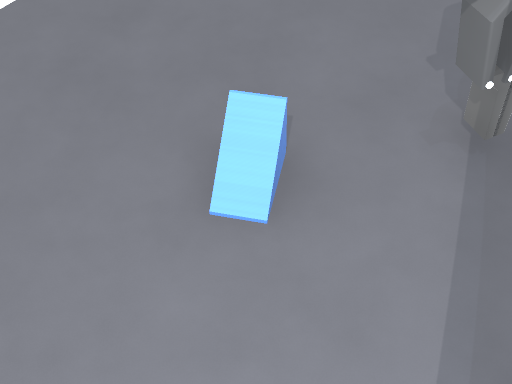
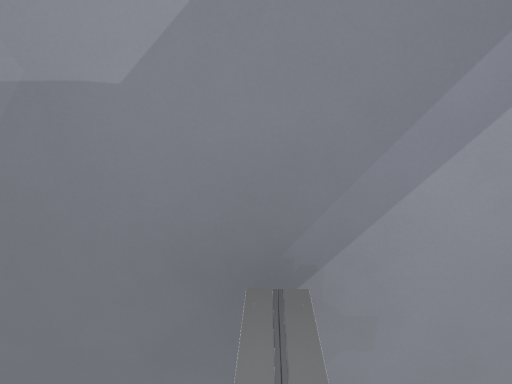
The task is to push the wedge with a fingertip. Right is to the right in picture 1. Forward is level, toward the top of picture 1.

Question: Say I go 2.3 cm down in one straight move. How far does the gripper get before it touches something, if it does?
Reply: About 1.6 cm
